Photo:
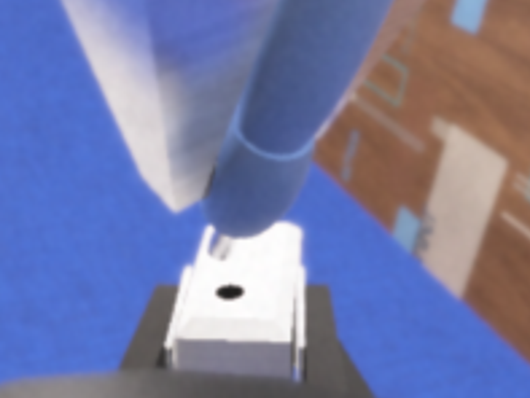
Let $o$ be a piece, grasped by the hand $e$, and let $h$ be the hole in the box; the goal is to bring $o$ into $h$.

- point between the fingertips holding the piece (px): (235, 162)
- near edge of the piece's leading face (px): (217, 262)
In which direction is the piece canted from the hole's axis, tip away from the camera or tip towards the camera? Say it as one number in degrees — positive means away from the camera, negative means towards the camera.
27
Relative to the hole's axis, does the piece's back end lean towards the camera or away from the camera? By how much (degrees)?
towards, 27°
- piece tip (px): (219, 250)
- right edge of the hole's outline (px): (245, 290)
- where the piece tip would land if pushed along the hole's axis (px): (221, 293)
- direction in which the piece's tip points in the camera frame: [-0.30, 0.57, 0.76]
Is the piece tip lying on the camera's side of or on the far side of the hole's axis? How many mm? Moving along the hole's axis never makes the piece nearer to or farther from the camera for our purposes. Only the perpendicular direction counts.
camera's side, 0.4 mm
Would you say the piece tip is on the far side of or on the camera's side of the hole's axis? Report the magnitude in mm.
camera's side, 0.4 mm
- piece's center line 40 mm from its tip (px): (321, 13)
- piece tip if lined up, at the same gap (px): (227, 248)
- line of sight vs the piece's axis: 36°
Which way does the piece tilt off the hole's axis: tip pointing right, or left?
left
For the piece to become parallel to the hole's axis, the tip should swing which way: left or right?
right
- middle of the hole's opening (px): (230, 291)
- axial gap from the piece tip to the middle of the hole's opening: 6.9 mm
